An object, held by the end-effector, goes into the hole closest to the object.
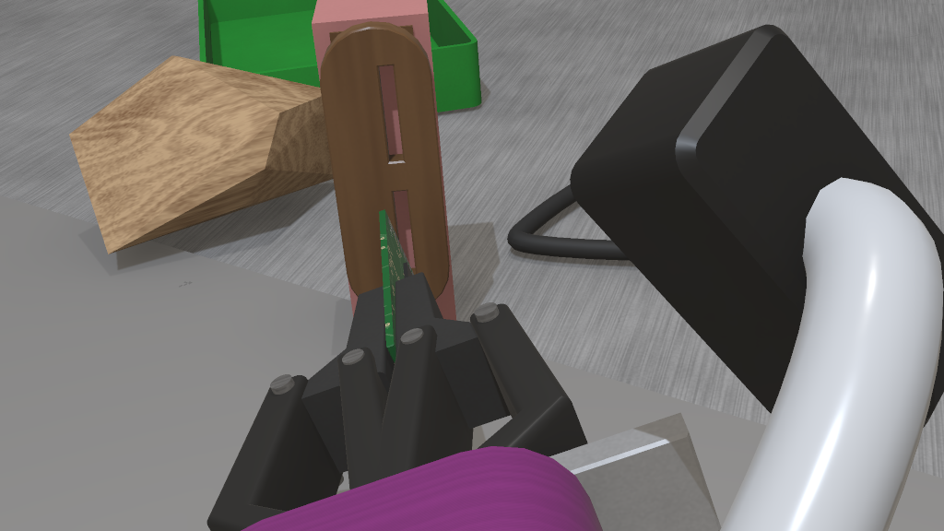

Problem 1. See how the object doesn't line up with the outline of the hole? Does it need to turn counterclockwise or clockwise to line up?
clockwise

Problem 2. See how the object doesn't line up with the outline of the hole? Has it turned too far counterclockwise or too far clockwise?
counterclockwise

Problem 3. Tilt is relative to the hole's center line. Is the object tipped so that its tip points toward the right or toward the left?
Its tip points toward the left.

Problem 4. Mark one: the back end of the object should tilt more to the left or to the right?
left

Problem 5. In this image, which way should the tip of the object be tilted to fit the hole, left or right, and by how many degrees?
Right, 2 degrees

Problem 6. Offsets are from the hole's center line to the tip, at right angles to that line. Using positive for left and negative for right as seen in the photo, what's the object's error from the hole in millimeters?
+1 mm

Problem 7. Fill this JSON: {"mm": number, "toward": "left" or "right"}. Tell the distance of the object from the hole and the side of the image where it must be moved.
{"mm": 1, "toward": "right"}

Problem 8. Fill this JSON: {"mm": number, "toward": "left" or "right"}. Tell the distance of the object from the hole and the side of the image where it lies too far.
{"mm": 1, "toward": "left"}
